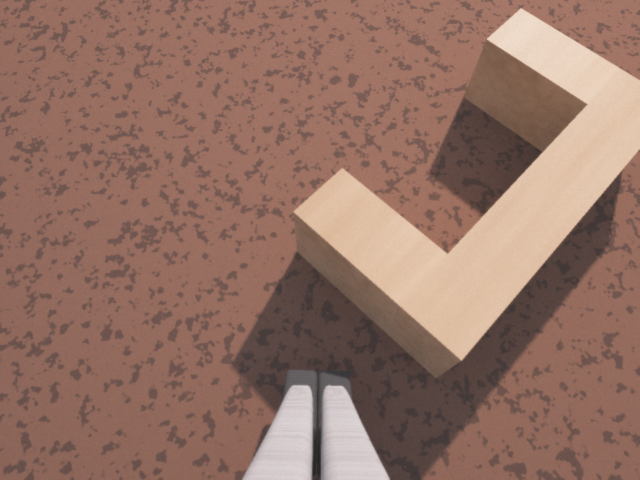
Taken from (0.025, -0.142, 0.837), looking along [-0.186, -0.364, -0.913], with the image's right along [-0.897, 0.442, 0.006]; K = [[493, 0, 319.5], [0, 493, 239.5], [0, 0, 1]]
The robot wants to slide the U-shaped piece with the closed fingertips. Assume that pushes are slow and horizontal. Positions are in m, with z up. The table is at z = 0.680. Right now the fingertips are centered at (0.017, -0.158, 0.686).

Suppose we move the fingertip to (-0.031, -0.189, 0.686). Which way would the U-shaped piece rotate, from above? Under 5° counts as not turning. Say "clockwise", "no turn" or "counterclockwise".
clockwise

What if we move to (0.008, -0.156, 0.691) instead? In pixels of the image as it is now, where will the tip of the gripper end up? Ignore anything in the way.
(348, 381)
